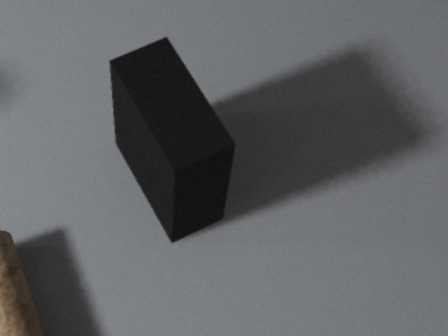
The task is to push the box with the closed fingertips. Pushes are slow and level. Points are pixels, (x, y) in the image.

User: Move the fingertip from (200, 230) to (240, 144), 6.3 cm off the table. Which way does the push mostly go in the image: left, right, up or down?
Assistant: up

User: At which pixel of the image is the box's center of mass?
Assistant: (169, 144)

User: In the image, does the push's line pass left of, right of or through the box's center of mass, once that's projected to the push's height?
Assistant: Right of it

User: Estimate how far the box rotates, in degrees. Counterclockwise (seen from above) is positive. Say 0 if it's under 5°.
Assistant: 38
